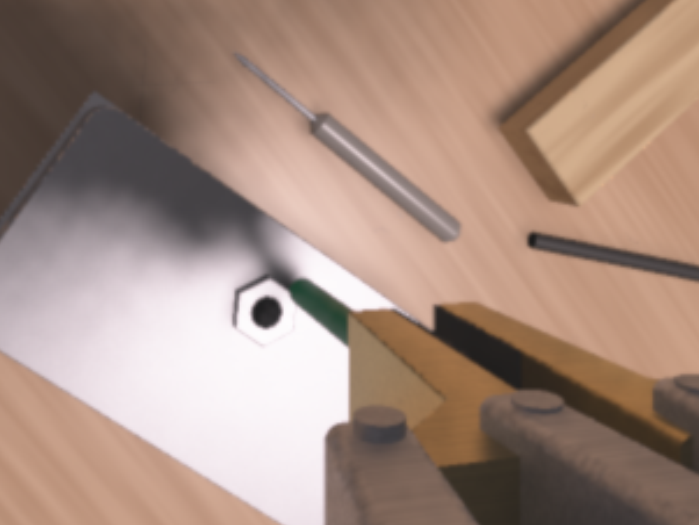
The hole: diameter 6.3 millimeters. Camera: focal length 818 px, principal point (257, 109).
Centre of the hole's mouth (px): (266, 312)
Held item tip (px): (302, 292)
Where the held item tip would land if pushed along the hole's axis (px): (302, 291)
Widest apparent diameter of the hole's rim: 31 px
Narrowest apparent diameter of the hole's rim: 29 px

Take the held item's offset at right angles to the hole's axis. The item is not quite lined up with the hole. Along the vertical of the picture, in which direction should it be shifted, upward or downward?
Downward

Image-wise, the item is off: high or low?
High
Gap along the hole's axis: 0.2 mm
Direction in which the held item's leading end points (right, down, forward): [-0.25, -0.02, 0.97]
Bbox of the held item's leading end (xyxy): [288, 277, 316, 306]
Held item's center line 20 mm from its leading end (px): (335, 317)
